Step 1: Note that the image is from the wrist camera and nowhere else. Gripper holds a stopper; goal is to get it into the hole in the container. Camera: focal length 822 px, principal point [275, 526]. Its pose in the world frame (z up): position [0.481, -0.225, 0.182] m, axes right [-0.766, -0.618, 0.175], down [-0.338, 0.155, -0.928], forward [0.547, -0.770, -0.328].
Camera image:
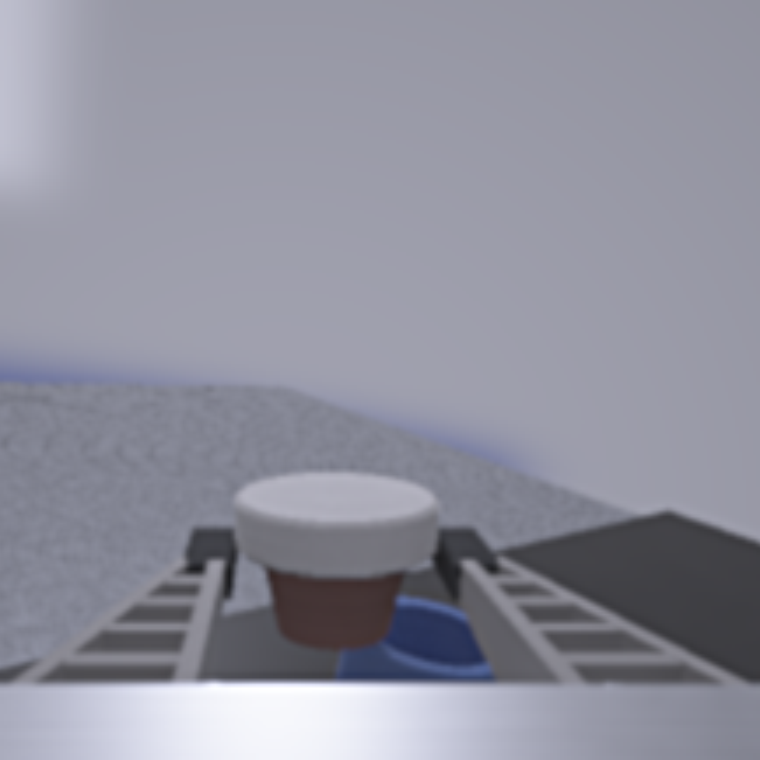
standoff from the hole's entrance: 2.2 mm
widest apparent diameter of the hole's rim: 134 px
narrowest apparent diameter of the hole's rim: 53 px
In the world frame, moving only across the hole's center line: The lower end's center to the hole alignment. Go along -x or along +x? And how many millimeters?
-x, 11.7 mm
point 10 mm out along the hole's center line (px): [441, 591]
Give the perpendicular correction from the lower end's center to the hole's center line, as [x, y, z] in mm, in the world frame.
[-11.7, -21.2, 0.0]
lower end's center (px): [333, 626]
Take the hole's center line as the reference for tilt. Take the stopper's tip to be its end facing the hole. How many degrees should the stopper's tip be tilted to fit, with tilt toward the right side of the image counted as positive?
-10°
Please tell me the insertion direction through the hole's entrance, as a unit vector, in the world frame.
[0.00, 0.00, -1.00]
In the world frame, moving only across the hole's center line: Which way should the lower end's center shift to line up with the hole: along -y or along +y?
-y
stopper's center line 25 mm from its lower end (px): [335, 507]
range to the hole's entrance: 18.3 cm
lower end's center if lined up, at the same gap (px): [432, 623]
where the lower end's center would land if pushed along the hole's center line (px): [330, 636]
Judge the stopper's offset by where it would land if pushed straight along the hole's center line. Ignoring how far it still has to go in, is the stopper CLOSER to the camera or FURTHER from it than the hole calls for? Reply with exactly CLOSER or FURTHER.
CLOSER
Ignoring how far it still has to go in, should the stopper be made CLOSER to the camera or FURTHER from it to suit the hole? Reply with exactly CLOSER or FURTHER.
FURTHER
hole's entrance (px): [429, 632]
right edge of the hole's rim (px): [495, 649]
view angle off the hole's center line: 66°
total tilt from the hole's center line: 10°
